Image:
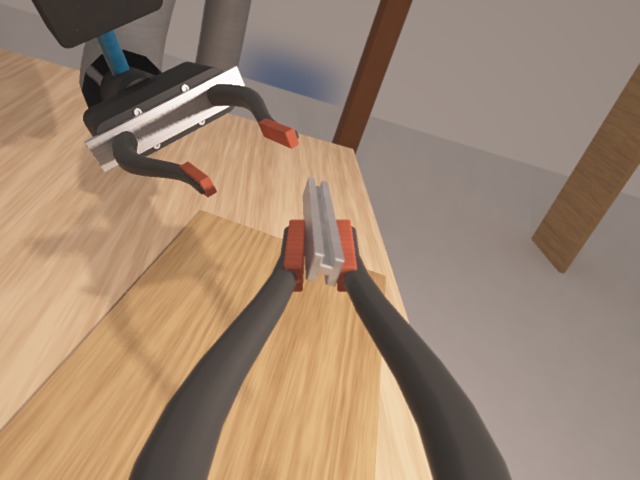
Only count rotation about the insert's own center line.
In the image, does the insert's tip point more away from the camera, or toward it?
Away
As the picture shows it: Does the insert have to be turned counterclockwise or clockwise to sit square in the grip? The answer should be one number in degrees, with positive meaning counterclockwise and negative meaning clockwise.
17
